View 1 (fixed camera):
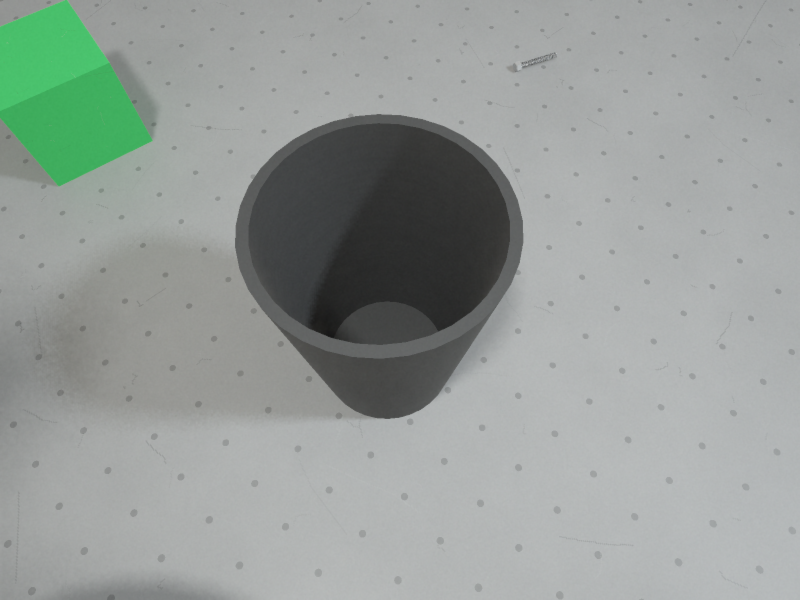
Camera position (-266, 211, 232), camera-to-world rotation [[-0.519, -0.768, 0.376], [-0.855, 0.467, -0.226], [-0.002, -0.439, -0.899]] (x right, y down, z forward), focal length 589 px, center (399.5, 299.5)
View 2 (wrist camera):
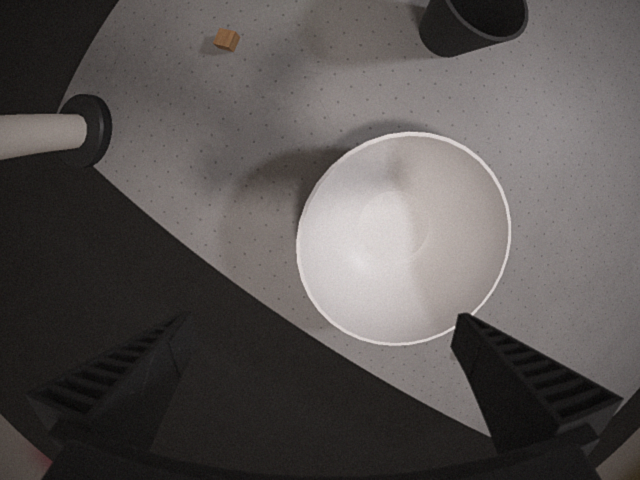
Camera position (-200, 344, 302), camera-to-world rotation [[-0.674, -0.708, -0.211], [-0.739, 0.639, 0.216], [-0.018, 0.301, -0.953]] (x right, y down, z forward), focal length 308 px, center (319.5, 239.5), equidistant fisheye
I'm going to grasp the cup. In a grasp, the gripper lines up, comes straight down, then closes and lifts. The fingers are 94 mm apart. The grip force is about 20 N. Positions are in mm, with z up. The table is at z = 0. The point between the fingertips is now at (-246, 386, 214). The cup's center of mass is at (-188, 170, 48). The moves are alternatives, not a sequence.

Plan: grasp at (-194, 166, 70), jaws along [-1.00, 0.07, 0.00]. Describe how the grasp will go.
It's held firmly, and lifts cleanly.

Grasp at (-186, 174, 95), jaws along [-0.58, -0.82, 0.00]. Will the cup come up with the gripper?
Yes.

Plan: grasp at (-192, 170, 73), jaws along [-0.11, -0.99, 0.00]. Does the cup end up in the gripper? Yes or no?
Yes

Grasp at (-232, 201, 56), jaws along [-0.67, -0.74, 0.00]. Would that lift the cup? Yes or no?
No

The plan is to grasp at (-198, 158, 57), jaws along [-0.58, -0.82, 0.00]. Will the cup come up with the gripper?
No

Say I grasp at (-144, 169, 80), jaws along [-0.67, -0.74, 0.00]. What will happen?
A finger hits the cup on the way in.
